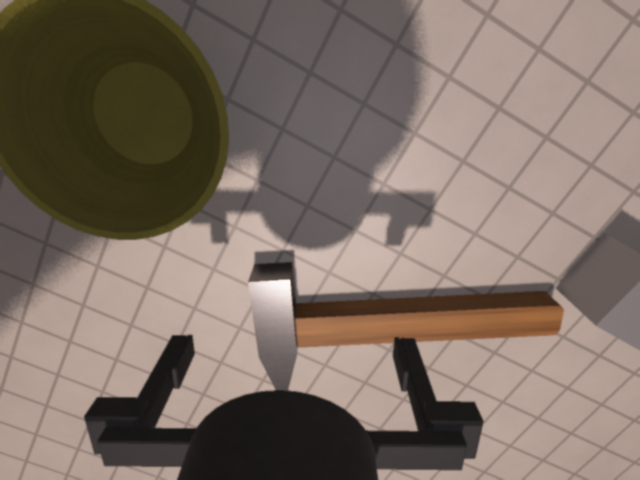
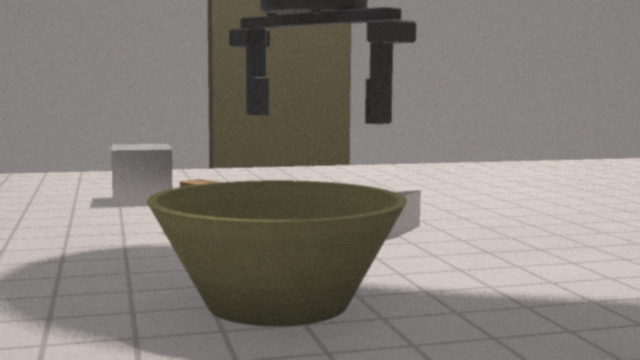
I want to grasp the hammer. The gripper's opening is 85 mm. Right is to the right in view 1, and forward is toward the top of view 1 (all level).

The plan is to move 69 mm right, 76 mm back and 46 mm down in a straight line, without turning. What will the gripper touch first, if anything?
Nothing
